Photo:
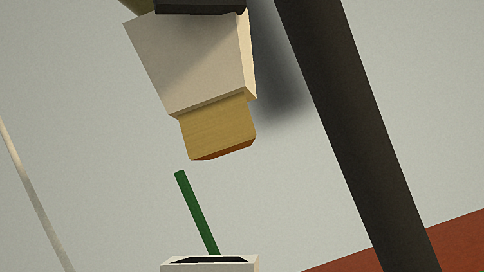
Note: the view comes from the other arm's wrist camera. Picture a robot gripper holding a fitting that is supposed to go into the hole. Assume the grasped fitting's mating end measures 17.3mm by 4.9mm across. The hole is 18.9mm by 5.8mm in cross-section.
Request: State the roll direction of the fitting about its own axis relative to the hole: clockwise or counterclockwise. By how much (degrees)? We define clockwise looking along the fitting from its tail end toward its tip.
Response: clockwise, 8 deg

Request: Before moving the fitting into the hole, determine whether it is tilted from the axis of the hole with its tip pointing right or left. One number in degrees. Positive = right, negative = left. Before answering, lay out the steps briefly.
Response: Tip at [226, 151]
30 mm back along its center line: [195, 40]
If it were straight, that would be at [223, 23]
The difference has a component of 29.2 px left
At about 4.26 px/mm, that's 29.2 / 4.26 = 6.9 mm
Its tail end leans asin(6.9 / 30) = 13° that way, so its tip points right
=> 13

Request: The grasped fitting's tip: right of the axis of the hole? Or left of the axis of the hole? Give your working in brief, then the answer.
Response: Tip at [226, 151], hole at [211, 259]
Gap along the axis ≈ 26.2 mm
Pushed straight in, it lands at [230, 258]
Its miss has a component of 18.5 px right
Scale that way ≈ 4.22 px/mm
Offset = 18.5 / 4.22 = 4.4 mm
=> right

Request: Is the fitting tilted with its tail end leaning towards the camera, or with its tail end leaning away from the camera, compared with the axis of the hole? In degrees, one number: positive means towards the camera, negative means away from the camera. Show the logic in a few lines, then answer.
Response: If it were straight, the fitting would be seen about 91° from end-on
It's seen about 106° from end-on
Its tail end leans 106 - 91 = 15° away from the camera, so its tip points towards the camera
=> -15

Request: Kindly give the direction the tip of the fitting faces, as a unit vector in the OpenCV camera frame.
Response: [0.30, 0.94, -0.14]
